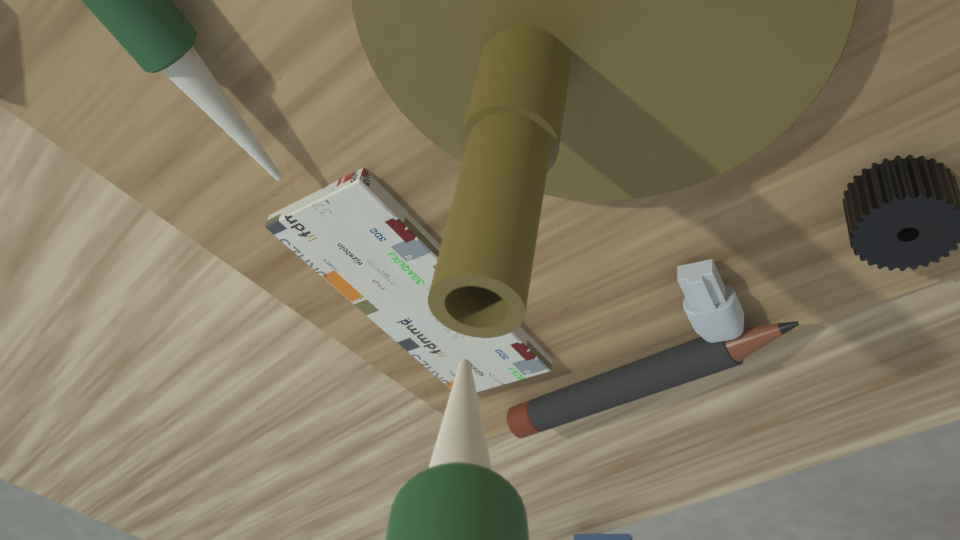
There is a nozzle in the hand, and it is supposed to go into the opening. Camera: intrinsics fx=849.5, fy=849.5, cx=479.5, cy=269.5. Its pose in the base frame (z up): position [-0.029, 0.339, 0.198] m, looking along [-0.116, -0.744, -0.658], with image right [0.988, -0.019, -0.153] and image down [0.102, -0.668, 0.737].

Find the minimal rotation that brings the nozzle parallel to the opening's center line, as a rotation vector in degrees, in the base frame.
[30, -9, 0]

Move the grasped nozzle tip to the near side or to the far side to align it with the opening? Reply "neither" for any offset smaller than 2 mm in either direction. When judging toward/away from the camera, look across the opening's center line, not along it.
neither

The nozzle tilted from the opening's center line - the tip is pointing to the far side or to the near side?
Far side

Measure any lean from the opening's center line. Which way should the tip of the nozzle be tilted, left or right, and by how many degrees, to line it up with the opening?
Right, 3.8 degrees

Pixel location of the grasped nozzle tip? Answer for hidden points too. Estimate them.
(464,365)

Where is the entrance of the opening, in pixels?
(476,307)

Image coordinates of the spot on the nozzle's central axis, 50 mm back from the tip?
(458,521)

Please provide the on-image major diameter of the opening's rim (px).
64 px

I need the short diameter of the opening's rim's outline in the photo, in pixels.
40 px

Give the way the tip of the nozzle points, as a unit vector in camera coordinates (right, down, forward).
[0.00, -0.31, 0.95]

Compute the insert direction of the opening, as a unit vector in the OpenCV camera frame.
[0.15, -0.74, 0.66]

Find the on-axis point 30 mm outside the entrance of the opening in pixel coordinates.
(449,437)

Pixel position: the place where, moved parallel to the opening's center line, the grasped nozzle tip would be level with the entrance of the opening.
(476,306)
